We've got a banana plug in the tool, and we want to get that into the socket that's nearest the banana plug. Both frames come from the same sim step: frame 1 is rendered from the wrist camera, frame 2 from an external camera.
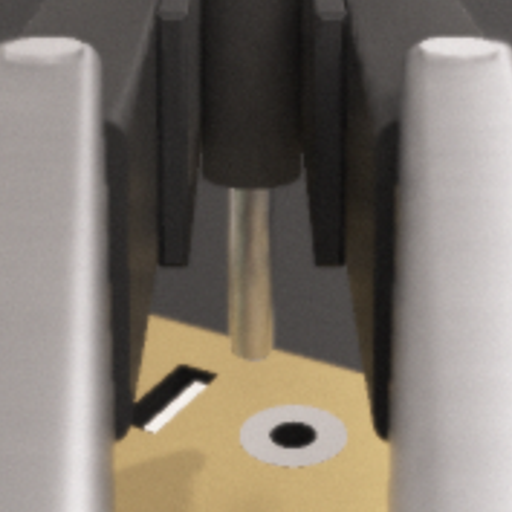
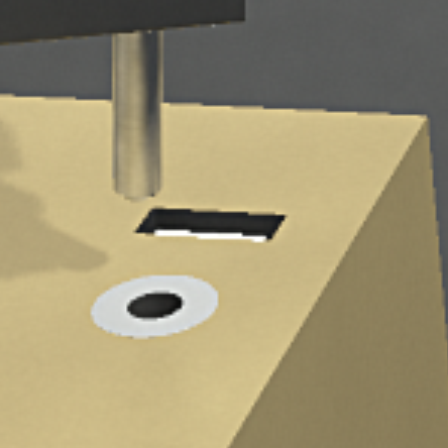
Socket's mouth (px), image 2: (155, 305)
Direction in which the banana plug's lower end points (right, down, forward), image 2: [-0.05, 0.91, 0.40]
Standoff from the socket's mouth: 8.5 mm
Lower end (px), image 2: (137, 193)
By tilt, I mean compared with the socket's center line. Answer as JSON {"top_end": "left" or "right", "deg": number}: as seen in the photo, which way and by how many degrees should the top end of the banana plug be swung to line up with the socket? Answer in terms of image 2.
{"top_end": "left", "deg": 6}
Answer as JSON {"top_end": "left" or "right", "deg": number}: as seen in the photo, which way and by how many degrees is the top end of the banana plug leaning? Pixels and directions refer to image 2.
{"top_end": "right", "deg": 6}
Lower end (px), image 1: (251, 355)
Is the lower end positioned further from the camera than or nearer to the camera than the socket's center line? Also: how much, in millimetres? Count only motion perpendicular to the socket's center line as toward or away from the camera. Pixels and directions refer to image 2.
Further, 3.8 mm
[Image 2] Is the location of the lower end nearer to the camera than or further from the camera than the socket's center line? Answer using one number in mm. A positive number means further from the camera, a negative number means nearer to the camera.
3.8
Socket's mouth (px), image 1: (293, 435)
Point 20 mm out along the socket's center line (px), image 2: (127, 85)
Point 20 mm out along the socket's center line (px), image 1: (290, 245)
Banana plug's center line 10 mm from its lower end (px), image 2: (137, 82)
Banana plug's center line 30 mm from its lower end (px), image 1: (251, 48)
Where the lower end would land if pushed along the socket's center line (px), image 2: (149, 284)
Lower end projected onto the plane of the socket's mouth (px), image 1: (253, 434)
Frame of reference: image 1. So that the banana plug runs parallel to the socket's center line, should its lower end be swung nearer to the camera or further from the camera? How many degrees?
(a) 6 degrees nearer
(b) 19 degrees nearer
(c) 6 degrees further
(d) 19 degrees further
c
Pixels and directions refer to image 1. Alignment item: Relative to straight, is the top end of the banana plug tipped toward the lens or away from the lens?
The top end is tipped 6° away from the lens.
